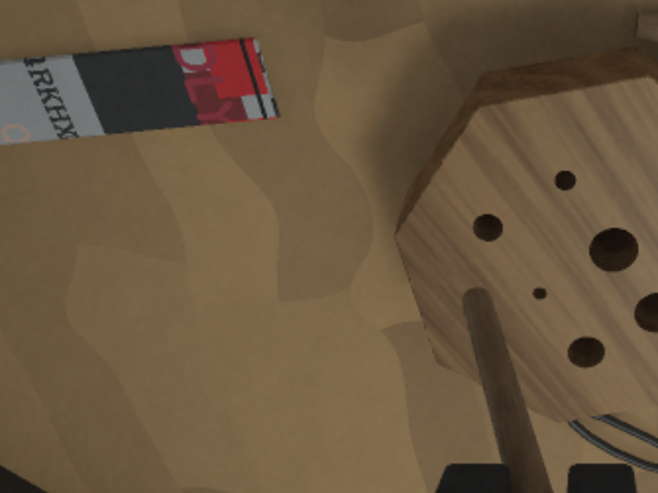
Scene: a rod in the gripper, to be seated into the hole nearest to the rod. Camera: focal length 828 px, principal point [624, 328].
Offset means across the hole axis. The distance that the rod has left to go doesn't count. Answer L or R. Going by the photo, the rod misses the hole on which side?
L

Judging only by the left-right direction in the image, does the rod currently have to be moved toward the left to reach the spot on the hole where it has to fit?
No

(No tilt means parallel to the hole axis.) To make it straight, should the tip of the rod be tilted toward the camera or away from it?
The tip should be tilted 2° toward the camera.

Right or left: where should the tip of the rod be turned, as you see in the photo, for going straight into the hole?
right

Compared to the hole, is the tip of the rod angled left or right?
Left.

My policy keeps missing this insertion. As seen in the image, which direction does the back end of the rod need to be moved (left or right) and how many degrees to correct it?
Left, 11 degrees
